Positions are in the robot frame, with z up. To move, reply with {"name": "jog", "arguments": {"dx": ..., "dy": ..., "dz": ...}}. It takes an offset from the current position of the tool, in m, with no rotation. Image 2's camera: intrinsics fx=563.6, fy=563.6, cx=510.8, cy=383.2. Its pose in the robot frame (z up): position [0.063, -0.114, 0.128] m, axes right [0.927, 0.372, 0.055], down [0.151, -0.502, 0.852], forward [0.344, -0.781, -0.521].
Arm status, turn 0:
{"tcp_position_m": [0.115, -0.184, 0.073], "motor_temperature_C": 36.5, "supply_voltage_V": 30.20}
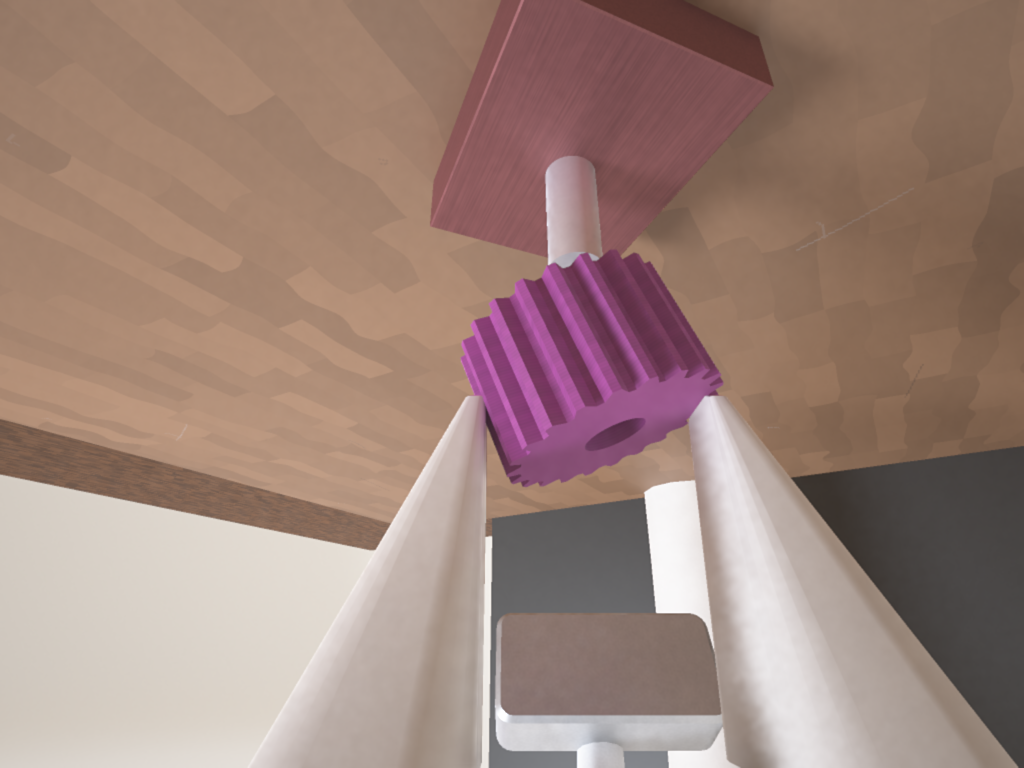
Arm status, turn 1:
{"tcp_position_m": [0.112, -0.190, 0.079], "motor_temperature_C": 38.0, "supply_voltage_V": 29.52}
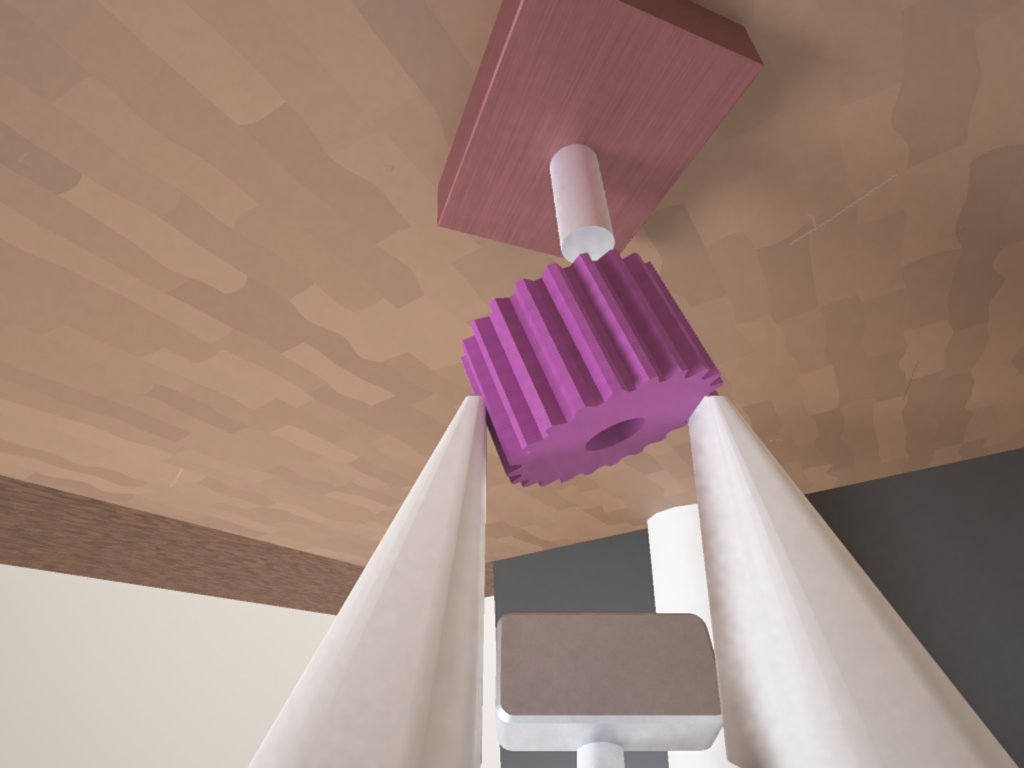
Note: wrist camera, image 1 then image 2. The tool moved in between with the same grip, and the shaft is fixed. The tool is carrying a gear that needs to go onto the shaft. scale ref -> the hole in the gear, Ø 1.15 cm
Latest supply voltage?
29.52 V
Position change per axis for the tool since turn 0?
[-0.003, -0.006, 0.006]
